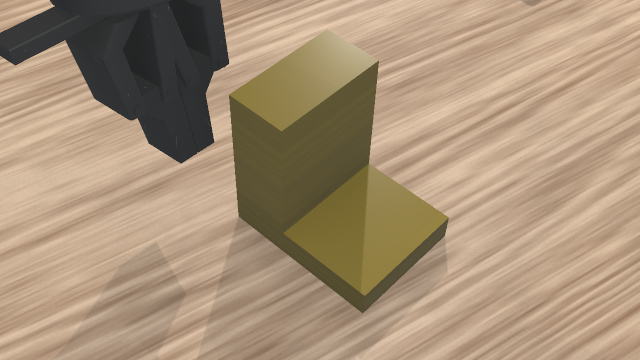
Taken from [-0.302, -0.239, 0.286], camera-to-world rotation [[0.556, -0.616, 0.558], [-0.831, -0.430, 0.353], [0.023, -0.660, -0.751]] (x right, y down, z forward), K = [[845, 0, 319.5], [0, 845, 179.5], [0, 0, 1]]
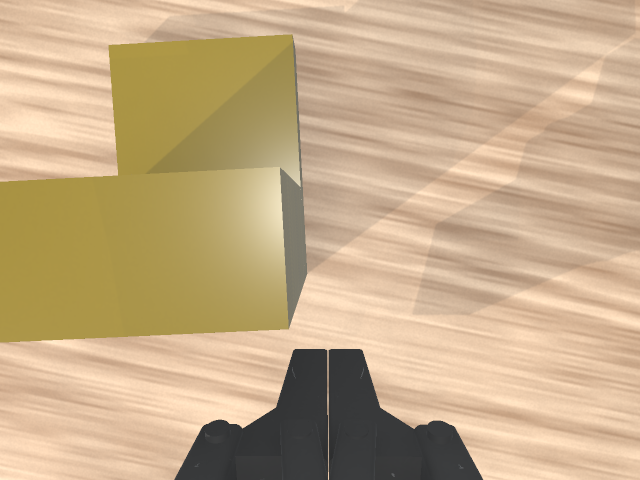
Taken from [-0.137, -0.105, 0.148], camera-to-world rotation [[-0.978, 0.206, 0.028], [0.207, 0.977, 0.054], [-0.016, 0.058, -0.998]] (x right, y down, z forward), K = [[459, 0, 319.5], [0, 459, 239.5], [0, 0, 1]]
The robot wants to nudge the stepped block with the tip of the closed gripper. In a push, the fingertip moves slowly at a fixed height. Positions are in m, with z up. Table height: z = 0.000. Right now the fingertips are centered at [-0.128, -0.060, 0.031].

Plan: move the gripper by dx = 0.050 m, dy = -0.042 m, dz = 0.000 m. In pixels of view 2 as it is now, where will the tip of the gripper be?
[106, 270]

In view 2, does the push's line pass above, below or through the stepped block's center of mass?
Below it

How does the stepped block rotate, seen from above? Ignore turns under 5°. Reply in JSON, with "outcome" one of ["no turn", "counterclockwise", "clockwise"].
{"outcome": "clockwise"}
